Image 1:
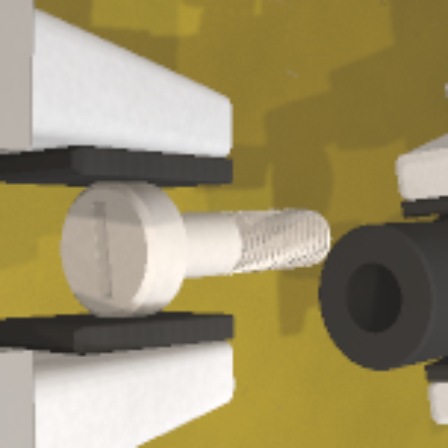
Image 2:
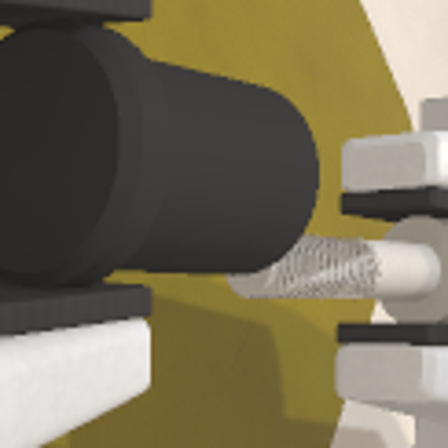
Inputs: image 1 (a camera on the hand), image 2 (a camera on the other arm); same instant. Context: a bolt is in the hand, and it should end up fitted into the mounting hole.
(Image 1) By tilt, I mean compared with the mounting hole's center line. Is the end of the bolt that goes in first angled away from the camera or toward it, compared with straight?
away
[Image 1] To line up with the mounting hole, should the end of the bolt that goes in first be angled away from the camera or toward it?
toward
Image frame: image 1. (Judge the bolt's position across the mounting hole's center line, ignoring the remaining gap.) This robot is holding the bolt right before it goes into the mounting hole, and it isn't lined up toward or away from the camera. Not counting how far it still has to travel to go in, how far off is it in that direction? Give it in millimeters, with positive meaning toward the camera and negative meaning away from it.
-3.2 mm
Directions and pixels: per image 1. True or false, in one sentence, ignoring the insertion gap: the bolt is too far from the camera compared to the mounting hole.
True, it is too far from the camera.
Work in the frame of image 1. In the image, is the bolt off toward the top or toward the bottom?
Top
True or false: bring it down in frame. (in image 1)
True
